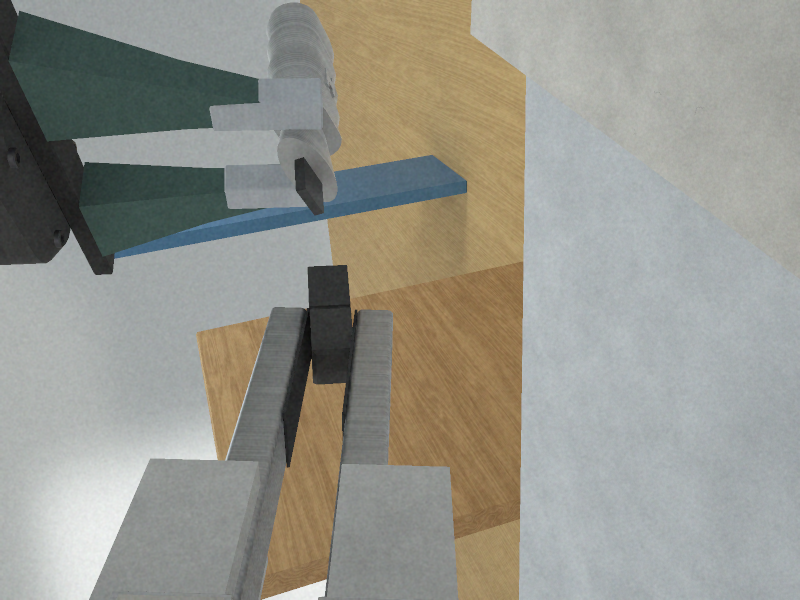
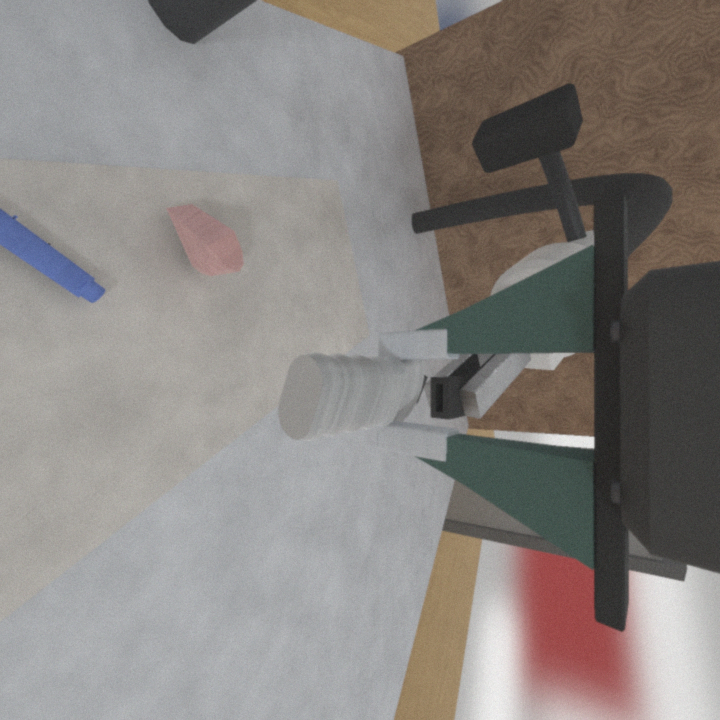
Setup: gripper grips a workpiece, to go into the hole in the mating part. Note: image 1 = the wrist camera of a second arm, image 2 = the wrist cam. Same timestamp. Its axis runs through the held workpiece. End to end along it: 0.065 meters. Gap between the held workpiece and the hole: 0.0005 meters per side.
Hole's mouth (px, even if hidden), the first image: (327, 284)
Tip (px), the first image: (310, 202)
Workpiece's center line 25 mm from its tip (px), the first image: (306, 132)
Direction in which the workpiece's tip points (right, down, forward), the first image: [0.11, 0.87, -0.48]
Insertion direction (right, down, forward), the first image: [0.11, 0.87, -0.48]
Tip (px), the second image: (420, 388)
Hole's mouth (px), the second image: (439, 398)
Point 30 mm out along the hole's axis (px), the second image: (404, 402)
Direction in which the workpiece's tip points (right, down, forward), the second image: [0.65, 0.02, 0.76]
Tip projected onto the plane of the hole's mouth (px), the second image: (445, 386)
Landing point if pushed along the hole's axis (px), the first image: (314, 274)

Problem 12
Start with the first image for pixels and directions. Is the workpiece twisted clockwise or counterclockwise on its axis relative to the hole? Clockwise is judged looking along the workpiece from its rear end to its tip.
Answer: Clockwise

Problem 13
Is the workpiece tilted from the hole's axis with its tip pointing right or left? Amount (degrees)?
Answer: 0 degrees

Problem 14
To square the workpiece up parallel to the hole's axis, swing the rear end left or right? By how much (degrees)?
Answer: 0 degrees

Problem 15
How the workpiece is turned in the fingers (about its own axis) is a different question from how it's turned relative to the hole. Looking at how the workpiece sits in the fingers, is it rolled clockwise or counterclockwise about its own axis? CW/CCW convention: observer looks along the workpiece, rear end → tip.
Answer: Clockwise

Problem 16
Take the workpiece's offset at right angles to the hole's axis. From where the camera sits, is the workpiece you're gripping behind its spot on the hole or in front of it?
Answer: In front

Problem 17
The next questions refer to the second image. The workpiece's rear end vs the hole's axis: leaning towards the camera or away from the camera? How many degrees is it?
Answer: 0 degrees

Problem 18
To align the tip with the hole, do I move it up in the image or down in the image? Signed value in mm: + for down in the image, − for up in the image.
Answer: 4.9

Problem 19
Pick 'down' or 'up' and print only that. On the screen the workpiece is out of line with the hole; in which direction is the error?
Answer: up
